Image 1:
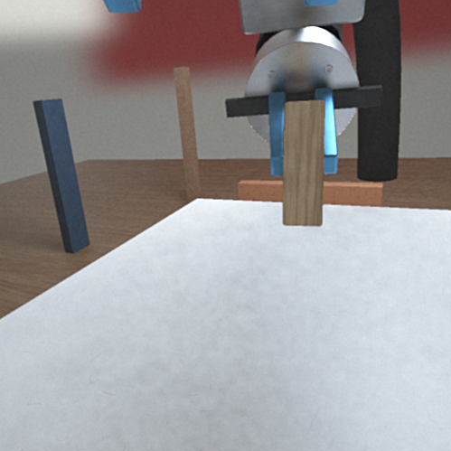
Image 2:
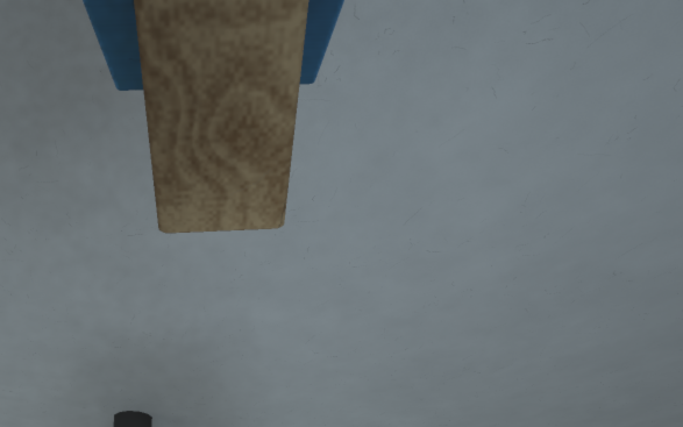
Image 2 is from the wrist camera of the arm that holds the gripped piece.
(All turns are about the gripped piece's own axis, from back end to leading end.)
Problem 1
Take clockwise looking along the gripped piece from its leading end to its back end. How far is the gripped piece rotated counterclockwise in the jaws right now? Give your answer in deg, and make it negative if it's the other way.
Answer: -2

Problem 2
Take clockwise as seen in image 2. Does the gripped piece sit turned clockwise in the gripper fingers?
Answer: No

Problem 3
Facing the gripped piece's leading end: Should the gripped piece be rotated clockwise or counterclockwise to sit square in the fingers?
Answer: Counterclockwise
